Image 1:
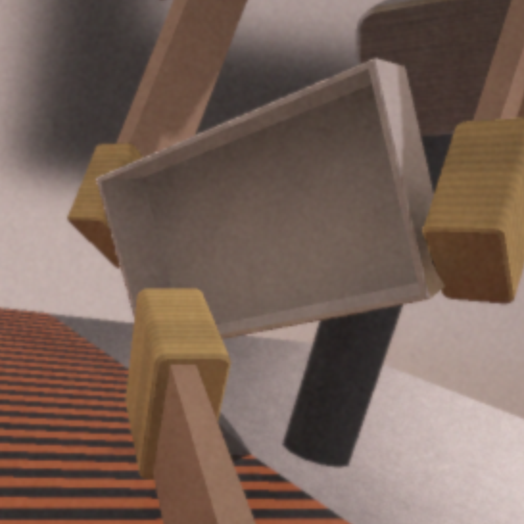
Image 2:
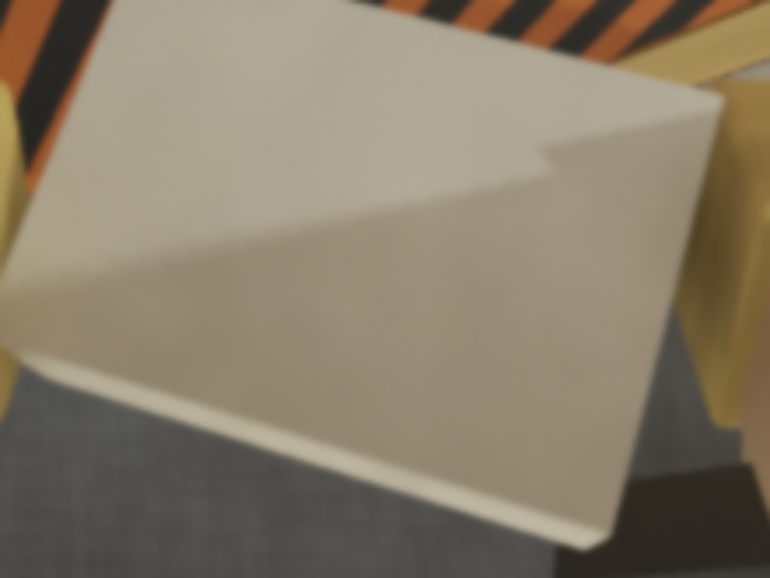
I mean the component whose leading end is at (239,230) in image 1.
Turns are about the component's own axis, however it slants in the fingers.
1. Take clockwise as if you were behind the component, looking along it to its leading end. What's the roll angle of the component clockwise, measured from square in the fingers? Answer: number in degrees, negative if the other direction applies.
18

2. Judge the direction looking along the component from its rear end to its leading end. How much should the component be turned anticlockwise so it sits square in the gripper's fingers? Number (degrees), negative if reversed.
18

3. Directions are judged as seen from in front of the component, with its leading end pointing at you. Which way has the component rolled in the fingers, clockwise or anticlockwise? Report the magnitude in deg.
anticlockwise, 18°
